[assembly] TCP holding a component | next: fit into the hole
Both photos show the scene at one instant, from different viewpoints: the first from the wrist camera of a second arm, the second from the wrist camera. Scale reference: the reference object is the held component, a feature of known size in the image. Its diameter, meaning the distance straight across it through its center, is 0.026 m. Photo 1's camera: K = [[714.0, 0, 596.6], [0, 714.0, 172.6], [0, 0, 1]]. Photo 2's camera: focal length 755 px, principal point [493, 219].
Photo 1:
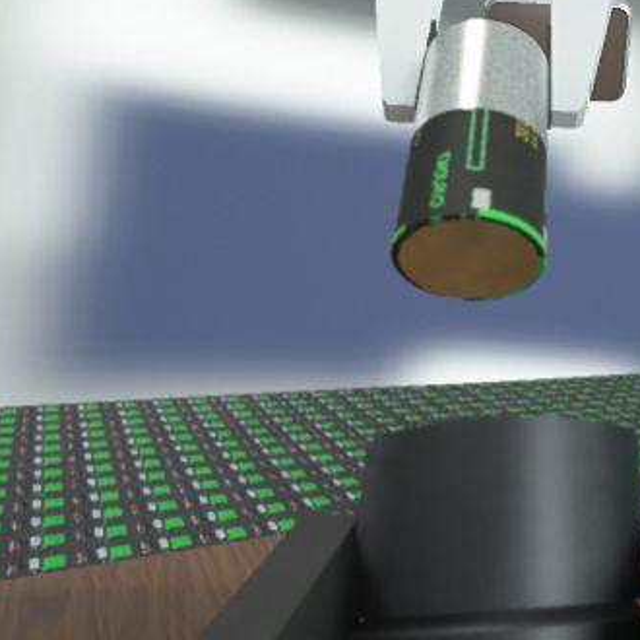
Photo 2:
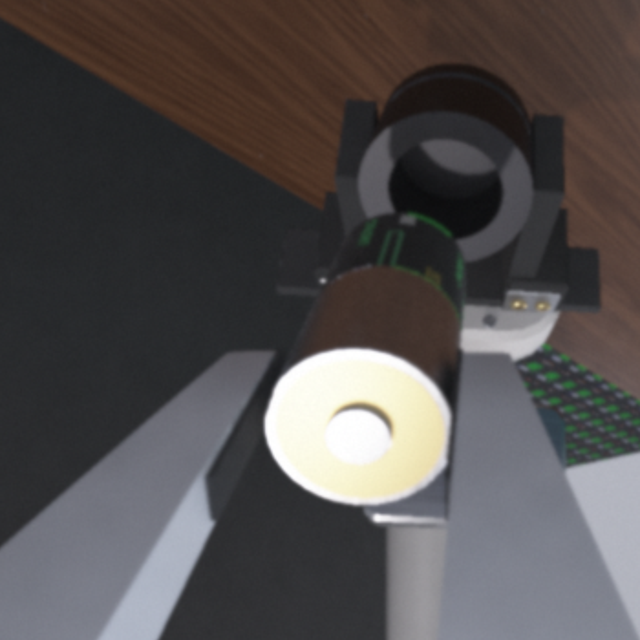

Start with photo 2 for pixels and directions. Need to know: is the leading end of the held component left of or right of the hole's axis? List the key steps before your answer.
Tip at [401, 272], hole at [445, 192]
Gap along the axis ≈ 29.6 mm
Pushed straight in, it lands at [419, 197]
Its miss has a component of 24.7 px left
Scale that way ≈ 4.34 px/mm
Offset = 24.7 / 4.34 = 5.7 mm
So: left

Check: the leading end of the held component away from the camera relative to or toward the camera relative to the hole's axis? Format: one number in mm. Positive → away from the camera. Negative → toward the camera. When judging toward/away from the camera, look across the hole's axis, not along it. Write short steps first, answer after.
Photo 2: tip at [401, 272], hole at [445, 192]
Photo 1: tip at [469, 262], hole at [504, 447]
Let g be the gap along the axis, d the offset away from photo 2's camera, and s the offset to the right in photo 2
s ≈ -5.7 mm
In photo 2 it looks 17.2 mm out along the axis: 0.51 g + 0.86 d + 0.03 s = 17.2
In photo 1 it looks 29.4 mm out along the axis: 0.98 g + 0.17 d + 0.04 s = 29.4
Solving: g = 29.8 mm, d = 2.5 mm
So: 2.5

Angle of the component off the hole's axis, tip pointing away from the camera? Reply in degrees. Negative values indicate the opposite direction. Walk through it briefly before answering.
Tip at [401, 272]
50 mm back along its center line: [359, 432]
If it were straight, that would be at [352, 478]
The difference has a component of 42.2 px toward the camera
At about 4.79 px/mm, that's 42.2 / 4.79 = 8.8 mm
Its tail end leans asin(8.8 / 50) = 10° that way, so its tip points away from the camera
So: 10
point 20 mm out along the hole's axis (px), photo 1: [505, 319]
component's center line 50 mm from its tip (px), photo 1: [487, 68]
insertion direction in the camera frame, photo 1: [0.06, 0.86, -0.51]
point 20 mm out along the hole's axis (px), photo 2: [436, 240]
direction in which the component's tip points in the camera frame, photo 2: [0.00, -0.37, 0.93]
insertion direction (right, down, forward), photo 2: [0.04, -0.53, 0.85]
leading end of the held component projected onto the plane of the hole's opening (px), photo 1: [462, 447]

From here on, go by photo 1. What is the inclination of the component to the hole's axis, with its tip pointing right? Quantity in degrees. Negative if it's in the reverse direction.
-2

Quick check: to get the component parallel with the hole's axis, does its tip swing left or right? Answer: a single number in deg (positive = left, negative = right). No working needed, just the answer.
-2

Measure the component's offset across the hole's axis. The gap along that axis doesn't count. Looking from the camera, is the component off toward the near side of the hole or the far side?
Near side

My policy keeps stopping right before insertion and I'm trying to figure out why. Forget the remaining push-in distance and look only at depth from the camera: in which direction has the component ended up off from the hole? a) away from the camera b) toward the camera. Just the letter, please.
b
